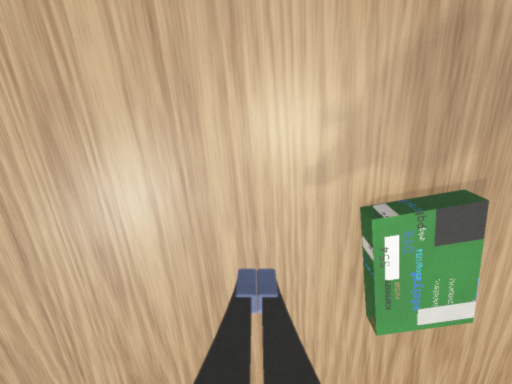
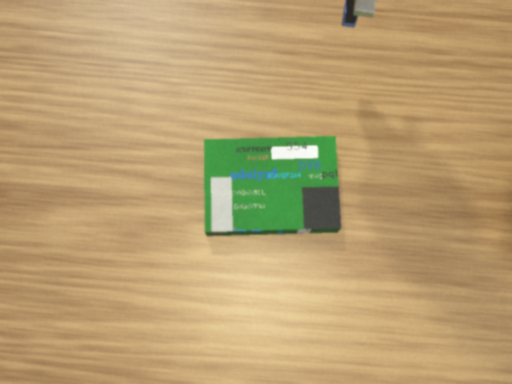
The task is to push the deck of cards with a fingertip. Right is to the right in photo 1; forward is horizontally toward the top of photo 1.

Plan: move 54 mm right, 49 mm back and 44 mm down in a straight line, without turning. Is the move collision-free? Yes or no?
Yes
